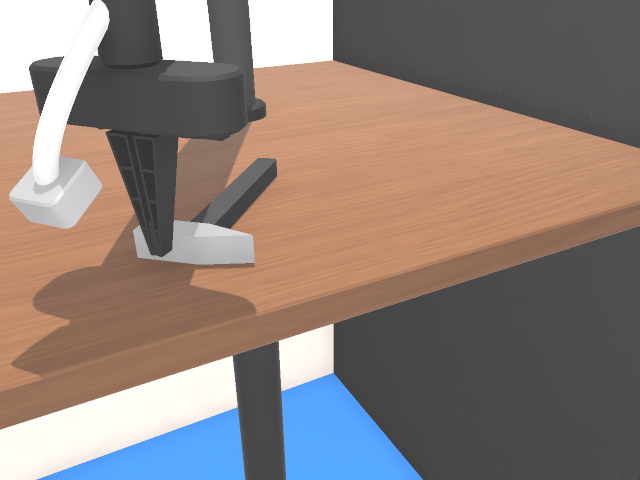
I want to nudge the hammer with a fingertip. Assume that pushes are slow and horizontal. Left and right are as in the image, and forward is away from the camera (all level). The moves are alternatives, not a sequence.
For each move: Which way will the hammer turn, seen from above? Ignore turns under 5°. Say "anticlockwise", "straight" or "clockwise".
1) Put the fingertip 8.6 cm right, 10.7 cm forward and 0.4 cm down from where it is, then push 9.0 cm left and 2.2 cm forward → anticlockwise
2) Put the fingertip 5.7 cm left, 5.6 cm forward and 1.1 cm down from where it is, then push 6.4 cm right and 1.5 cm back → straight
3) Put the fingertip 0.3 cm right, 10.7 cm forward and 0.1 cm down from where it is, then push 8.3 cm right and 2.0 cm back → clockwise
